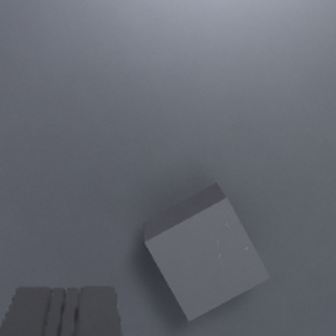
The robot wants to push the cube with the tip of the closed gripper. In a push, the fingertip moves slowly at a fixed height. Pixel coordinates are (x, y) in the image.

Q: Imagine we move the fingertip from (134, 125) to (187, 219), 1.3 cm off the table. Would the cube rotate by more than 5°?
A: No
